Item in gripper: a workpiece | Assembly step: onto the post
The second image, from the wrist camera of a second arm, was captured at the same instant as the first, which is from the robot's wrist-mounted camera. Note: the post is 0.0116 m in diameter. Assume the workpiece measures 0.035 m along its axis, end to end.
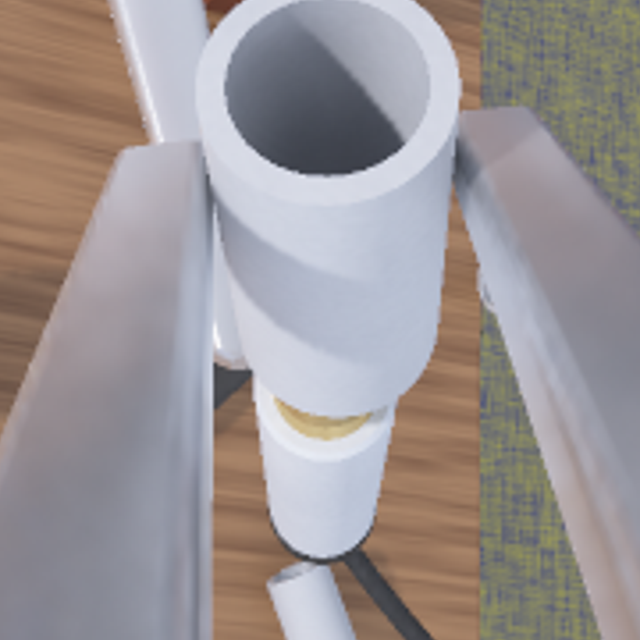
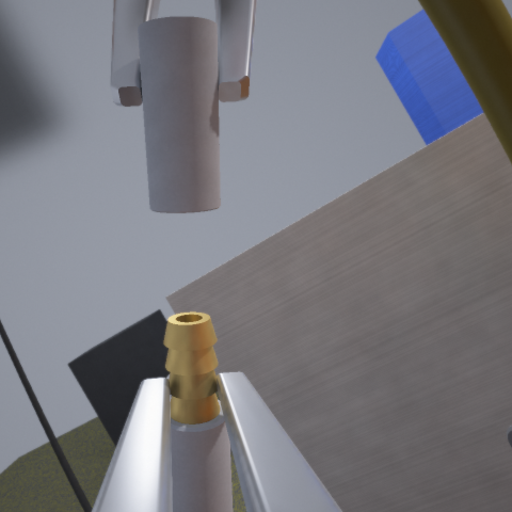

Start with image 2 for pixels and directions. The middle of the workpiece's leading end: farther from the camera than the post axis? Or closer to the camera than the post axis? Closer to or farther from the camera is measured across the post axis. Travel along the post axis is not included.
farther

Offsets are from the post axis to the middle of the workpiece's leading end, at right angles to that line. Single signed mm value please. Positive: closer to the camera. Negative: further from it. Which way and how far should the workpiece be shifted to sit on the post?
6.2

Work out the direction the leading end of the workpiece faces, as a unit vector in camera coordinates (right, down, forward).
[0.04, 0.96, 0.29]

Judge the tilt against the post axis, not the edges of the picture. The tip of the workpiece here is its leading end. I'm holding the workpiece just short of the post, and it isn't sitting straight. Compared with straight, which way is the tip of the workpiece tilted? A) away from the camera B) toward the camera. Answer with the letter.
A

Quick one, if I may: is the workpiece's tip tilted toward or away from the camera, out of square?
Away

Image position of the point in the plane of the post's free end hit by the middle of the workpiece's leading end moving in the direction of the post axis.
(191, 310)

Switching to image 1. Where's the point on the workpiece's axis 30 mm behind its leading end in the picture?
(329, 122)

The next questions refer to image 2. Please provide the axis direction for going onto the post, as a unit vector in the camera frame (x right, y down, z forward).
[0.05, 0.98, 0.20]

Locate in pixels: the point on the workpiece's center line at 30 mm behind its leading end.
(178, 54)

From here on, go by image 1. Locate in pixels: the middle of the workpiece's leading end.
(337, 316)

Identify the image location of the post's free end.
(327, 322)

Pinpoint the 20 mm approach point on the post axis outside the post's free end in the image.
(329, 250)

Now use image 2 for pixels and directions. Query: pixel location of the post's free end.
(189, 318)

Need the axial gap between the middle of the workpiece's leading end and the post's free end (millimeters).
23.0 mm

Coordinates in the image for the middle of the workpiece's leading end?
(185, 207)

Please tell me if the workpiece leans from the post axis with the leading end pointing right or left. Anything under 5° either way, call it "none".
none

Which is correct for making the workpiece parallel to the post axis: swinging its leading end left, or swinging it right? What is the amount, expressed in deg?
right, 1°

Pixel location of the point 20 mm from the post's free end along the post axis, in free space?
(183, 224)

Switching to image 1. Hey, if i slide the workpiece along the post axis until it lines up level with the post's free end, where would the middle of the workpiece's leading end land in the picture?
(334, 392)
